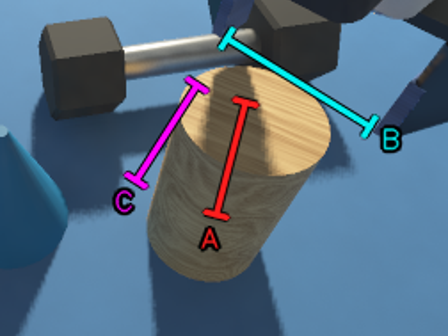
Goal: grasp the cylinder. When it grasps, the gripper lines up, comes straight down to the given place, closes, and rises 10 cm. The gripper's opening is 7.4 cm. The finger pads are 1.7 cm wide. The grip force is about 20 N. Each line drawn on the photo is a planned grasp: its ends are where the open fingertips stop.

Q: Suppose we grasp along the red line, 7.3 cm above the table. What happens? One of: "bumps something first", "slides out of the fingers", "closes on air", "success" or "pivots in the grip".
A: success
